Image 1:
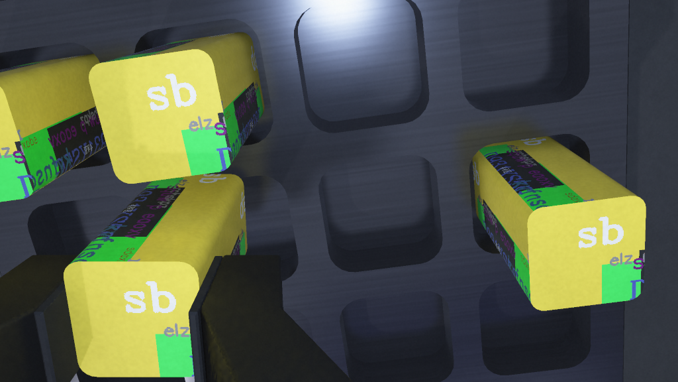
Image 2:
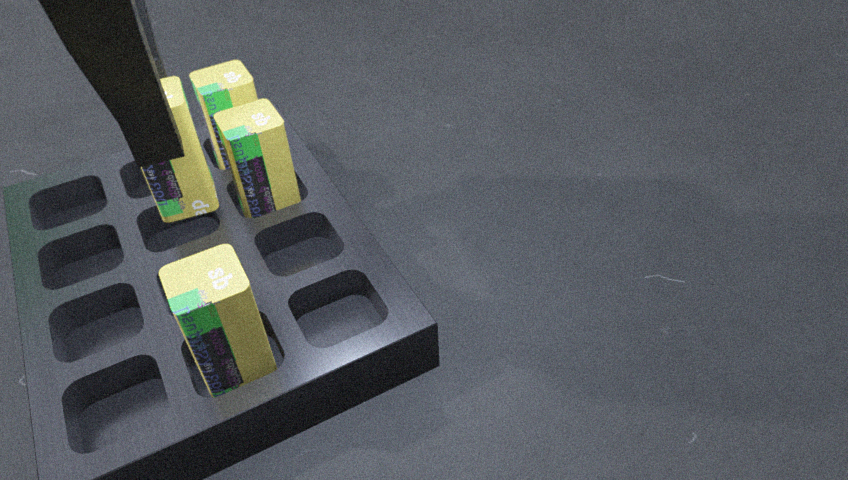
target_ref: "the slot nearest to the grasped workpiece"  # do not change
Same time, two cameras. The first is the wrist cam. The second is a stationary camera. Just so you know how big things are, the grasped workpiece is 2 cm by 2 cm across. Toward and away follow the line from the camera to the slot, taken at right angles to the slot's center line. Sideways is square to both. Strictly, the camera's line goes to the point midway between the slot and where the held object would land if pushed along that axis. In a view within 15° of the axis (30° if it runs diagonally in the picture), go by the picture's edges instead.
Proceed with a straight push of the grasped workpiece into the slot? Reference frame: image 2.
No. Turn the grasped workpiece 8 degrees anticlockwise, as seen from its rear end. Move the grasped workpiece 6.2 mm to the left and 6.4 mm nearer to the camera. Then slide it straight in.
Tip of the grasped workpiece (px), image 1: (200, 217)
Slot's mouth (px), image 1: (236, 234)
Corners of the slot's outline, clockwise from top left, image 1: (166, 188), (283, 172), (302, 278), (192, 293)
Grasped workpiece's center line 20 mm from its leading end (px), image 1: (177, 255)
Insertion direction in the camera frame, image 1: [0.00, -0.32, 0.95]
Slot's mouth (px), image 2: (177, 221)
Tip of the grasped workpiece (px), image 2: (188, 200)
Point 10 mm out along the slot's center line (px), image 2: (169, 199)
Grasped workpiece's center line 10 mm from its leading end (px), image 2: (180, 178)
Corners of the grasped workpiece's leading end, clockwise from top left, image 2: (158, 191), (212, 177), (220, 209), (163, 224)
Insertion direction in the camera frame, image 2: [0.05, 0.73, 0.68]
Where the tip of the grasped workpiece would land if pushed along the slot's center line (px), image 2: (190, 205)
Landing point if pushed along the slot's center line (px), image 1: (203, 212)

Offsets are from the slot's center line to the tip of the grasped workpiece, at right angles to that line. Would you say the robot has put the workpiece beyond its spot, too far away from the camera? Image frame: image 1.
No

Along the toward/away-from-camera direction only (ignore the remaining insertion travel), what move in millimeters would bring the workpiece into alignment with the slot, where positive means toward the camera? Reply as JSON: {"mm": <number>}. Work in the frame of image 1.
{"mm": -1.3}

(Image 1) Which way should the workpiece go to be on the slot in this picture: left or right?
right

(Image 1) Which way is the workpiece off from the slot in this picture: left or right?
left
